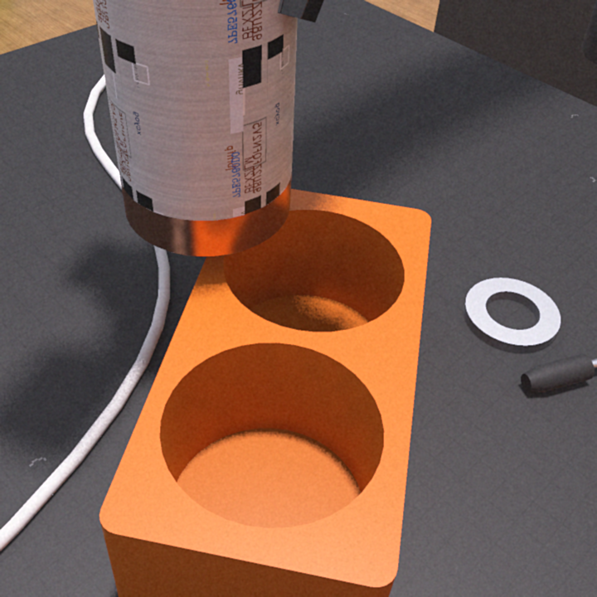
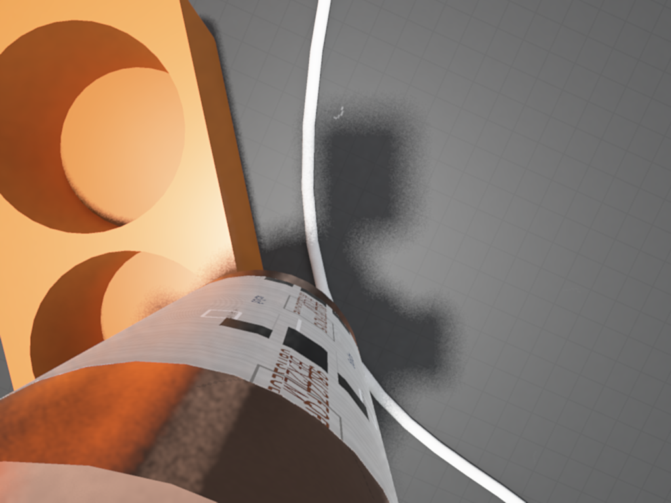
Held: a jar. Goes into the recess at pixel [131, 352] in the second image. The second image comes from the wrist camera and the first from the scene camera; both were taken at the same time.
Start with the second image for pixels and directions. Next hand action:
Shift the jar 42.1 mm left. Then slide it straight in.
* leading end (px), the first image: [208, 207]
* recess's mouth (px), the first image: [314, 265]
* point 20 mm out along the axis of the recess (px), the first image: [318, 221]
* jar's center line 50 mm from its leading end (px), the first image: [201, 78]
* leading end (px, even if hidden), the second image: [260, 367]
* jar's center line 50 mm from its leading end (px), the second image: [225, 449]
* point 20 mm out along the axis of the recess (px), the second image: [100, 372]
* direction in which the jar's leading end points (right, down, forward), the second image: [-0.02, -0.07, 1.00]
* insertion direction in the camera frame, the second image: [0.00, -0.07, 1.00]
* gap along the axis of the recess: 10.3 mm
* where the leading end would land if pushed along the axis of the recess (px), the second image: [265, 357]
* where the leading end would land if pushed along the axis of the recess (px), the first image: [209, 229]

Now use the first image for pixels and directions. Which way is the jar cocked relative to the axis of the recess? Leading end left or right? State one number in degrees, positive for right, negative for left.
1.3

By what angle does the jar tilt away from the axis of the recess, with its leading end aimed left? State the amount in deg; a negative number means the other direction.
-1.3
